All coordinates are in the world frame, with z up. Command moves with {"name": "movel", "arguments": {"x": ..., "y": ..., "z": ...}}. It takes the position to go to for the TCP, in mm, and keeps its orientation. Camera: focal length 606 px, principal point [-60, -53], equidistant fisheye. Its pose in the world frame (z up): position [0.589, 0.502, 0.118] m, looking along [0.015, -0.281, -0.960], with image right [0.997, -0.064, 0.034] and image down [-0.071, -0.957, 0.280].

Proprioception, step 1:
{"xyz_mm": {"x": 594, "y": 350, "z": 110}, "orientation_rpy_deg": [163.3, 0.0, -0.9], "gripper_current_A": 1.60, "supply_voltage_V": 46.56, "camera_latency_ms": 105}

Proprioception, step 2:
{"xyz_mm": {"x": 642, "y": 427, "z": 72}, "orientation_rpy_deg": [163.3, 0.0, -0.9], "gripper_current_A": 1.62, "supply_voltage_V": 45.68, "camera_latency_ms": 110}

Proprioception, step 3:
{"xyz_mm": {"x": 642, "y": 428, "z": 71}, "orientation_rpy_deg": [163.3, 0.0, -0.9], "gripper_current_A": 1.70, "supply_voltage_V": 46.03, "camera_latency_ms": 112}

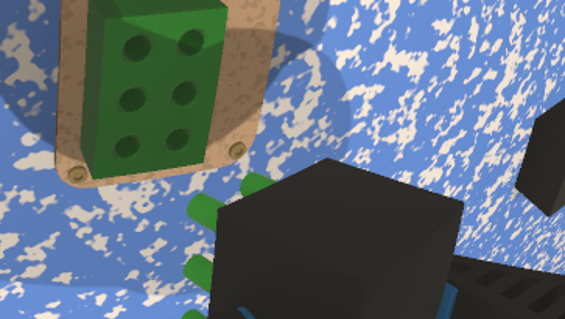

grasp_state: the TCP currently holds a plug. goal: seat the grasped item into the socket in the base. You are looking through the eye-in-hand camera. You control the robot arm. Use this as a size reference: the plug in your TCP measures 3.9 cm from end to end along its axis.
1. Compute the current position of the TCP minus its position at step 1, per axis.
{"x": 48, "y": 78, "z": -39}
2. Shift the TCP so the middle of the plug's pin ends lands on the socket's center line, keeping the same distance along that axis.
{"name": "movel", "arguments": {"x": 641, "y": 440, "z": 71}}
